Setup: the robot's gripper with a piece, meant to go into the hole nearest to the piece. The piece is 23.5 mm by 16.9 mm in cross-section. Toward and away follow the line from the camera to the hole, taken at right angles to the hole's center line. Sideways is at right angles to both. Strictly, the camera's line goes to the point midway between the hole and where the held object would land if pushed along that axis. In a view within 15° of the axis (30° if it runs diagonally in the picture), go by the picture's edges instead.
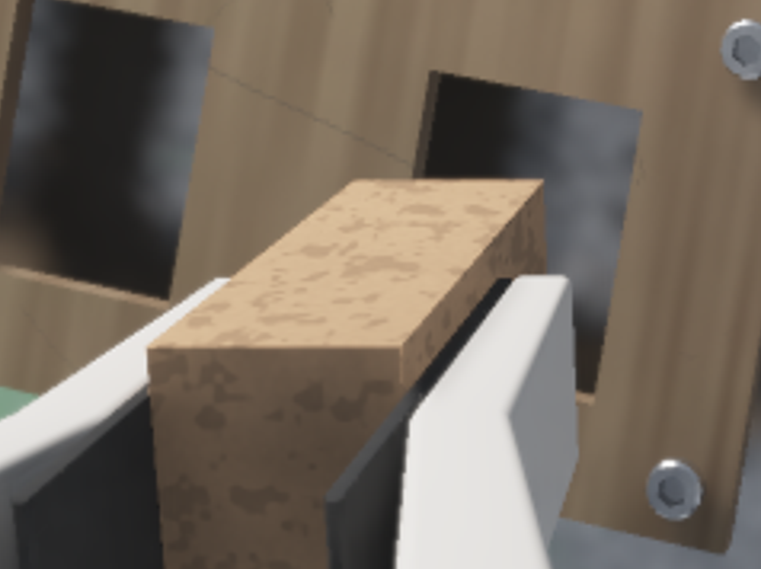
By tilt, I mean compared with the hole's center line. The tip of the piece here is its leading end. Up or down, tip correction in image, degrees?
Down 12.1°
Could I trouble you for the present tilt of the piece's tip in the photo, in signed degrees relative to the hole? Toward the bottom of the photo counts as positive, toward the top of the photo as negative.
-12.1°
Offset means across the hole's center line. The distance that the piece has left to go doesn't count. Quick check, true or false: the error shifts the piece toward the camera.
False
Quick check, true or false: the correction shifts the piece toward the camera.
True
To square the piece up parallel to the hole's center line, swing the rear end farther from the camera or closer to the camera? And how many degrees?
Farther, 3.7 degrees
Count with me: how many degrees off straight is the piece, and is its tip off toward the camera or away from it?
3.7 degrees, away from the camera.
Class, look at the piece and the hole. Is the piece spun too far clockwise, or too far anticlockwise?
anticlockwise
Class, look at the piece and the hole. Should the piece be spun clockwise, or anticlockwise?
clockwise
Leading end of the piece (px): (455,306)
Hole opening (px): (510,235)
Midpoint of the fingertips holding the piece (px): (397,371)
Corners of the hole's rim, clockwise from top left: (429,69), (642,110), (593,404), (381,357)
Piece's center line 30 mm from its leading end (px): (319,469)
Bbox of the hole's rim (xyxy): [381, 69, 642, 404]
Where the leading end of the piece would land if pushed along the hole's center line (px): (503,283)
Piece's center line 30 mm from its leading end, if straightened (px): (258,399)
